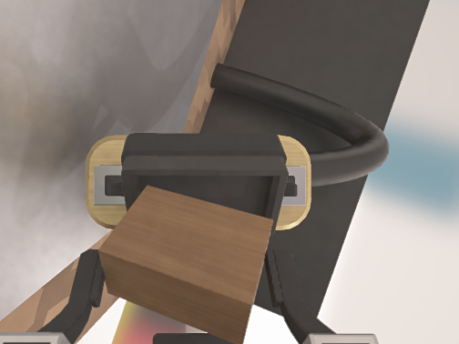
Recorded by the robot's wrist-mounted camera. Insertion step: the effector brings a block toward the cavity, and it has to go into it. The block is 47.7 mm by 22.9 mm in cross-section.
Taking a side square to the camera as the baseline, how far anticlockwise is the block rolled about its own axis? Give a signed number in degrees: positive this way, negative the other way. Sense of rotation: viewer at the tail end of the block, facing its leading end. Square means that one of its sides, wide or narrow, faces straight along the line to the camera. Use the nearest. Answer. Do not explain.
15.1

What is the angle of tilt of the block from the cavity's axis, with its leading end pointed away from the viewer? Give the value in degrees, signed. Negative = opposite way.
2.9

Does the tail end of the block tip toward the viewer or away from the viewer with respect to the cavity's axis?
Toward

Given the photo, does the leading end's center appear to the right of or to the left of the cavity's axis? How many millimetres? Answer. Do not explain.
0.4 mm right

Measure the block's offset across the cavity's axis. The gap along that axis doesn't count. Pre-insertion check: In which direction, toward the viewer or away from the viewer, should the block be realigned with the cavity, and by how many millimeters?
Away from the viewer, 1.8 mm

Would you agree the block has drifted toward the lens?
Yes

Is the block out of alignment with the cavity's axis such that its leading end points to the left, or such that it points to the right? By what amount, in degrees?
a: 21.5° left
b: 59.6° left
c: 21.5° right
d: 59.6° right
c
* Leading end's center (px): [205, 223]
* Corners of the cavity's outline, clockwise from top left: [134, 179], [274, 179], [264, 230], [140, 229]
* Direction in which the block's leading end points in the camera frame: [0.37, -0.54, 0.76]
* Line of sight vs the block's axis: 49.0°
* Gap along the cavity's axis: 11.0 mm
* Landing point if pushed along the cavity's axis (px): [204, 203]
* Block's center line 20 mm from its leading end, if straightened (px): [208, 269]
